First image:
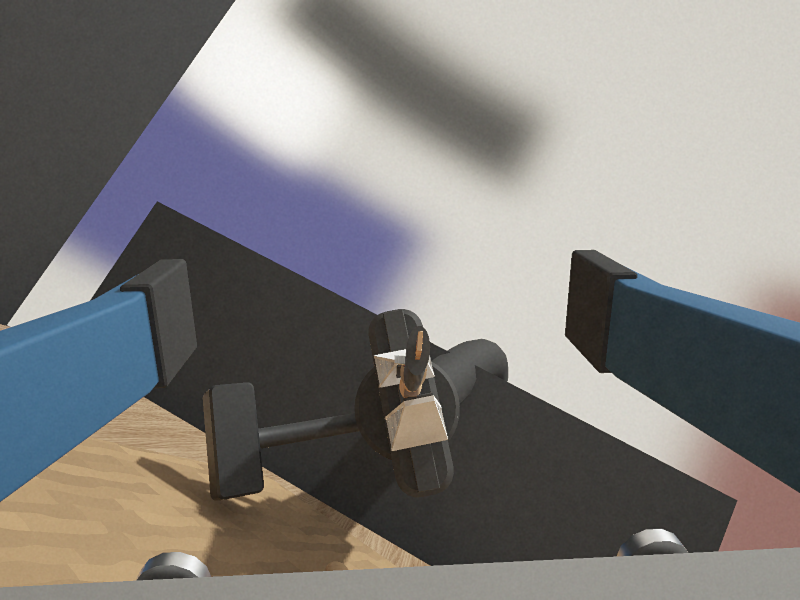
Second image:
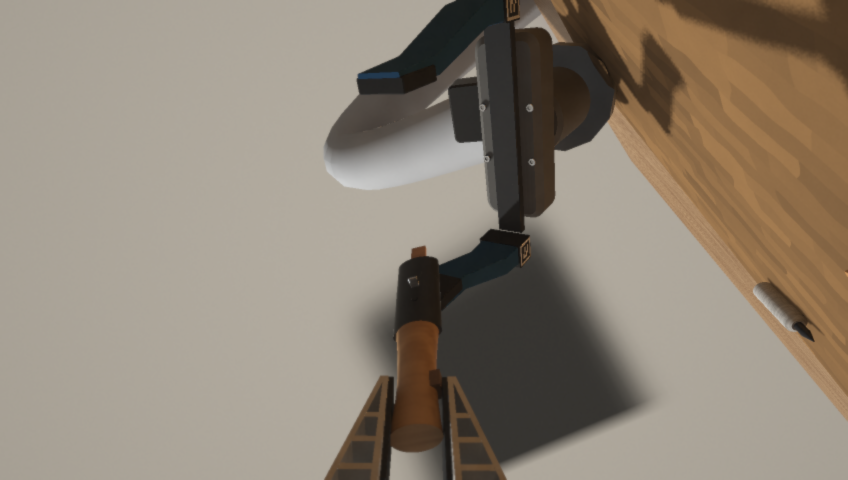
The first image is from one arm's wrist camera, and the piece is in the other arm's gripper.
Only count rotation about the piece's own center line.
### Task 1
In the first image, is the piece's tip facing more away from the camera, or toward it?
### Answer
Toward
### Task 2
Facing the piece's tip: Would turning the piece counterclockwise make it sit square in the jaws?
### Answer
Yes
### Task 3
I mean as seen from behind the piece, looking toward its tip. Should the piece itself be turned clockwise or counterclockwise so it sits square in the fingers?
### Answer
Clockwise
